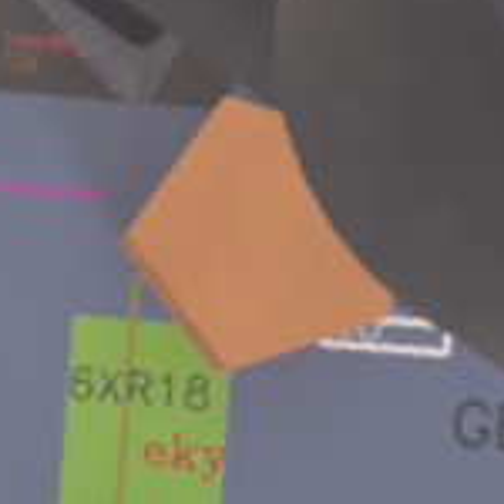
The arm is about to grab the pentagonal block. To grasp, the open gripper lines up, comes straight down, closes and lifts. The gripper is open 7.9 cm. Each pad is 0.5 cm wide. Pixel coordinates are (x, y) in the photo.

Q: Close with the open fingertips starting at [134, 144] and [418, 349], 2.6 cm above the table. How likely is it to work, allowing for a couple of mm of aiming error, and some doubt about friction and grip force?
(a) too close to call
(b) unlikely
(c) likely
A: a
